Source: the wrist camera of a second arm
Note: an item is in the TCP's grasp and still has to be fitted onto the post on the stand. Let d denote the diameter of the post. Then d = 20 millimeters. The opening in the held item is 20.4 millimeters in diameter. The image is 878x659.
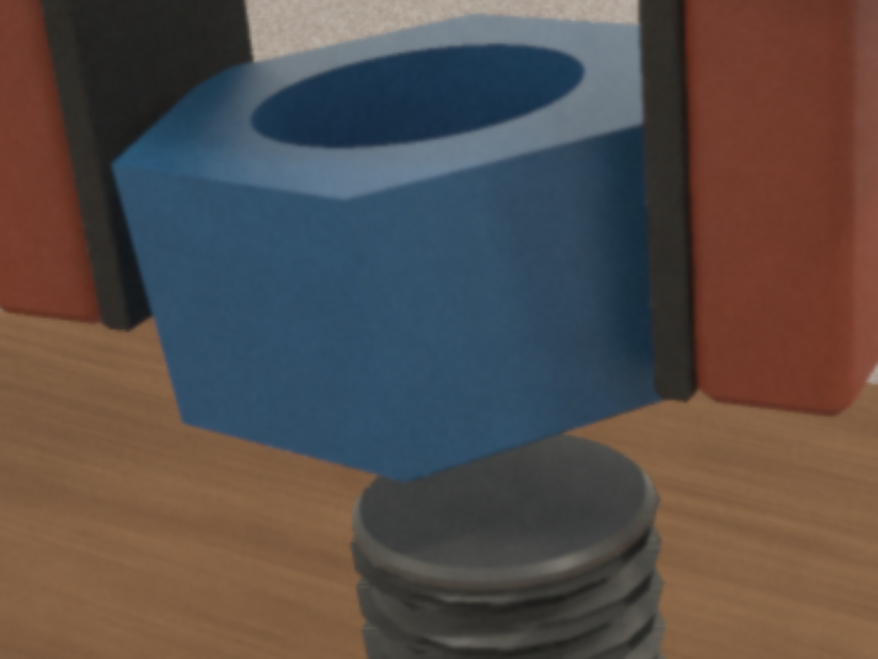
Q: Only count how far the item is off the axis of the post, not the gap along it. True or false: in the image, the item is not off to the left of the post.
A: False
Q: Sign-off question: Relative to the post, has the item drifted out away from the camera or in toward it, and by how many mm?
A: Out away from the camera, 7.2 mm
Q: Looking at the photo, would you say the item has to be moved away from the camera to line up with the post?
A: No
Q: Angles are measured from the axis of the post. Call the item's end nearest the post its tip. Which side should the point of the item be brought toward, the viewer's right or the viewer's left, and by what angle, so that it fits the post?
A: The viewer's left, 4.7°
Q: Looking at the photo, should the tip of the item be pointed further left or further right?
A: It should be pointed further left.
